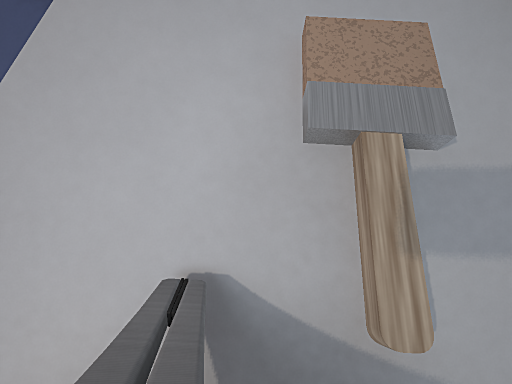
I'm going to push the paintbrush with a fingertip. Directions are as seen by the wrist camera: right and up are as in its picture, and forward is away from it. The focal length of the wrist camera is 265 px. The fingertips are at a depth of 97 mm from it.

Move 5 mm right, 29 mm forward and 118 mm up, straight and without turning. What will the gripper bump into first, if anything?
Nothing

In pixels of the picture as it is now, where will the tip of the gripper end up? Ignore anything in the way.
(211, 16)

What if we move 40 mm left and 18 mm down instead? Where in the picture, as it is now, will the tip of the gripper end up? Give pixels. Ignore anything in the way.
(77, 333)
